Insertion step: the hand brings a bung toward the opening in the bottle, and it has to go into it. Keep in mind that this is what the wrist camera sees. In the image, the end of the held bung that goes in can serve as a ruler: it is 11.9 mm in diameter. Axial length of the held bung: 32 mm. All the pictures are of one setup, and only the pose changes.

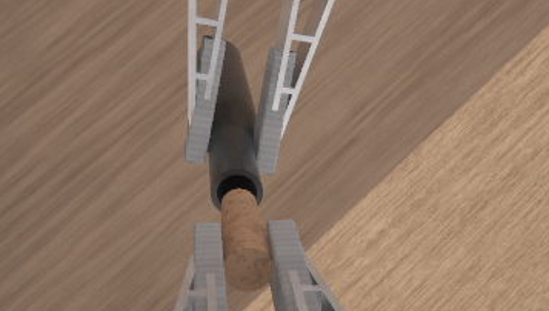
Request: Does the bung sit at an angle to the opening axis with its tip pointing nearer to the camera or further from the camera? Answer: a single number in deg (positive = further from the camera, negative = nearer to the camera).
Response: 0
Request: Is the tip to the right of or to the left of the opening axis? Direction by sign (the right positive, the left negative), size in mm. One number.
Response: 0.1
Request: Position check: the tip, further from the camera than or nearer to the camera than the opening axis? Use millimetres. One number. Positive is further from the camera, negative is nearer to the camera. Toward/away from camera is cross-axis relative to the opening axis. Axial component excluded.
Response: 0.1
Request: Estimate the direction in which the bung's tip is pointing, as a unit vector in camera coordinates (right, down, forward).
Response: [-0.03, -0.30, 0.95]

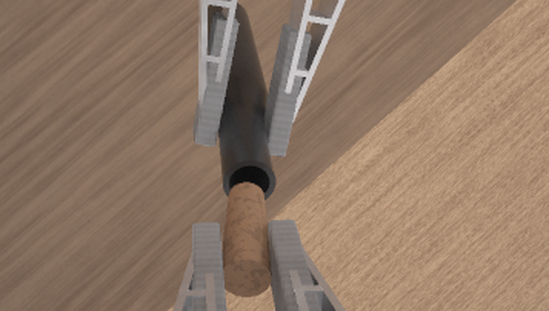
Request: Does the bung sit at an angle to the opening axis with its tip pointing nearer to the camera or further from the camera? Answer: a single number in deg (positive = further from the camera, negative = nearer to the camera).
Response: -2
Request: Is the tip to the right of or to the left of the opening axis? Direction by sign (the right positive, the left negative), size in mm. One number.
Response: -1.4
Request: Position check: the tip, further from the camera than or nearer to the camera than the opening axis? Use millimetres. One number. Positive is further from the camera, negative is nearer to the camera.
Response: 0.6
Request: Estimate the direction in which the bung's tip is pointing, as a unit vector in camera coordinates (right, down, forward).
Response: [0.05, -0.45, 0.89]

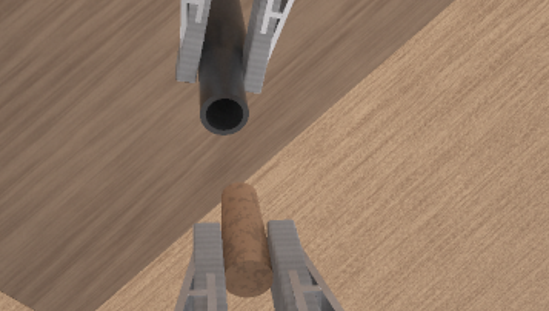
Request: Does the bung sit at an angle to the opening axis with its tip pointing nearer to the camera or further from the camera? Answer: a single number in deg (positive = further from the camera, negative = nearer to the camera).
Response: 0
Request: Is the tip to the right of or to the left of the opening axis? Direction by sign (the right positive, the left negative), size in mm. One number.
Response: 1.9
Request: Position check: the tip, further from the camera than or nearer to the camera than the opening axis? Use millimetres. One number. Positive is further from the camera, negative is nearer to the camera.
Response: 9.9
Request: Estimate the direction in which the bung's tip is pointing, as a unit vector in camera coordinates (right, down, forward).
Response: [-0.03, -0.46, 0.89]
